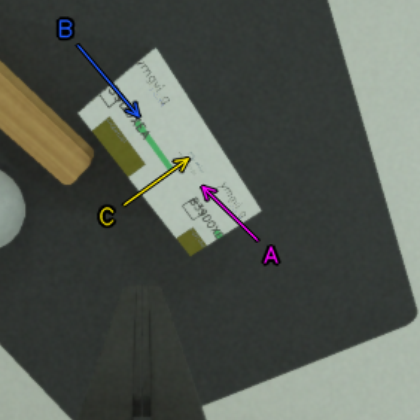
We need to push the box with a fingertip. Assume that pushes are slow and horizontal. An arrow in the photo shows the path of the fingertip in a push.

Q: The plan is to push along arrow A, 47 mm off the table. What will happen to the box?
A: It slides along with almost no turn.
